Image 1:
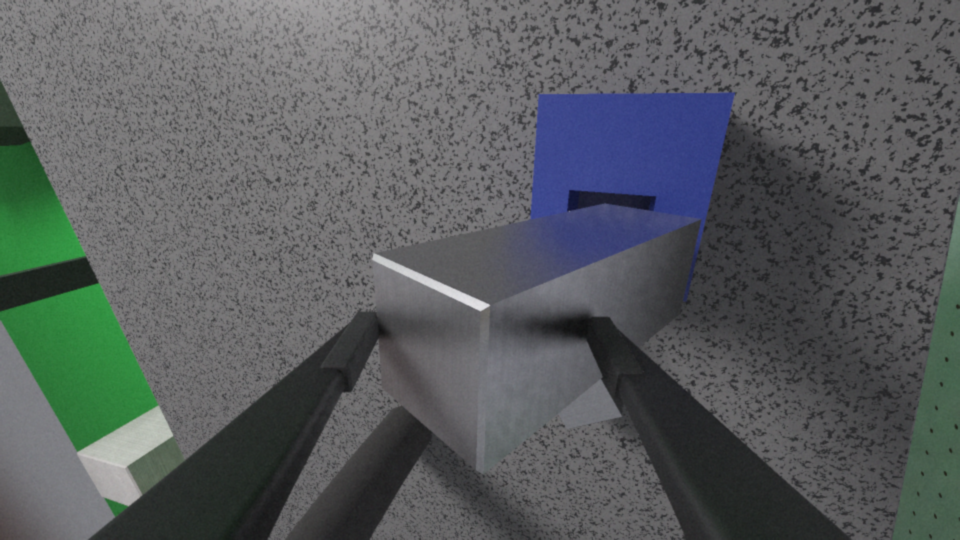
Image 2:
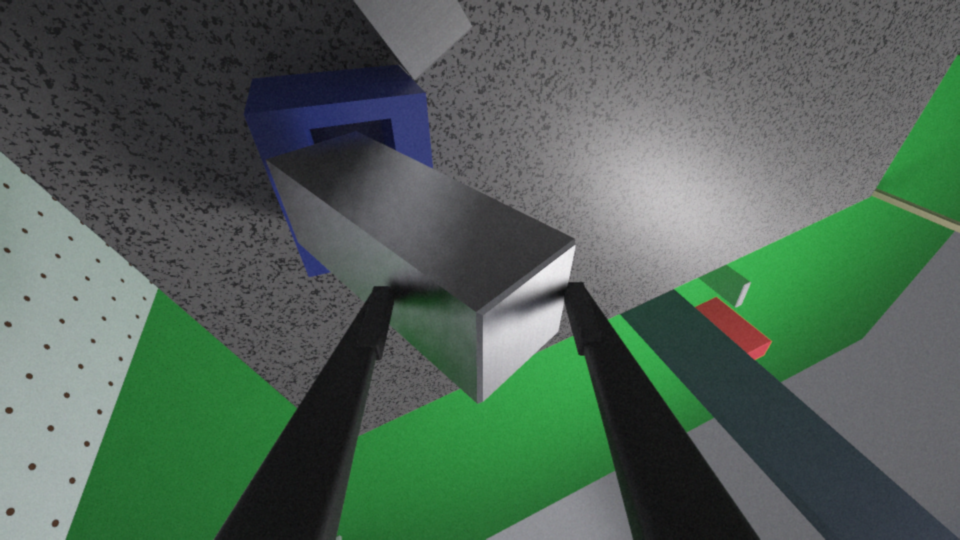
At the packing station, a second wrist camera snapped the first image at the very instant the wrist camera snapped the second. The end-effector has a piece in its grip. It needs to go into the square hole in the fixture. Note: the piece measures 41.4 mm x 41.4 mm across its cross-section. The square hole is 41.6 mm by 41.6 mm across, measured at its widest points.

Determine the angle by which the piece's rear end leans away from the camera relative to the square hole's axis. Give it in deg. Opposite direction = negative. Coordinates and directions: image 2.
1

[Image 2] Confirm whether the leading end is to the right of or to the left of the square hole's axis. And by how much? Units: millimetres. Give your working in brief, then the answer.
Leading end at (325, 186), square hole at (358, 163)
Gap along the axis ≈ 25.0 mm
Pushed straight in, it lands at (321, 165)
Its miss has a component of 35.9 px to the left
Scale that way ≈ 2.01 px/mm
Offset = 35.9 / 2.01 = 17.9 mm
Final answer: left, 17.9 mm

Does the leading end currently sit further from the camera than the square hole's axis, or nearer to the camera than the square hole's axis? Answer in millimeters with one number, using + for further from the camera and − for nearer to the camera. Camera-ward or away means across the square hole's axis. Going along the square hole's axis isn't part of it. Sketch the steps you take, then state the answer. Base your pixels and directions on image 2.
Image 2: leading end at (325, 186), square hole at (358, 163)
Image 1: leading end at (642, 256), square hole at (605, 233)
Let g be the gap along the axis, d the offset away from image 2's camera, and s the offset to the right in image 2
s ≈ -17.9 mm
In image 2 it looks 6.2 mm out along the axis: 0.4 g + 0.91 d + 0.09 s = 6.2
In image 1 it looks 5.6 mm out along the axis: 0.25 g - 0.96 d + 0.15 s = 5.6
Solving: g = 24.6 mm, d = -2.2 mm
Final answer: -2.2

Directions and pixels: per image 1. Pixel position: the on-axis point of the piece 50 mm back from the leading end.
(582, 283)

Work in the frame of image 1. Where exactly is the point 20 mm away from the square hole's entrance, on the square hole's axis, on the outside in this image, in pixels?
(602, 243)

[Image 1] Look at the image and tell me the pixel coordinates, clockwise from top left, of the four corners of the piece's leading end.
(608, 206), (698, 221), (678, 310), (597, 284)

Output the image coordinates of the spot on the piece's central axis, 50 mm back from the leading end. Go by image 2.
(388, 229)

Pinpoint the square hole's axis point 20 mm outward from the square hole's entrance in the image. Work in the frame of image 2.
(363, 179)

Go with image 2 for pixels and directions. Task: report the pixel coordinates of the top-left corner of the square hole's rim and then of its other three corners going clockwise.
(304, 129), (390, 118), (402, 191), (327, 205)

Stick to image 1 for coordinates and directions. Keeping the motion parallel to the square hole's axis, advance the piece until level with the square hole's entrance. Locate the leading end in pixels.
(641, 241)

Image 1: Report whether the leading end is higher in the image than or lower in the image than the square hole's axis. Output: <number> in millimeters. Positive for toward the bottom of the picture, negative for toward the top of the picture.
2.7
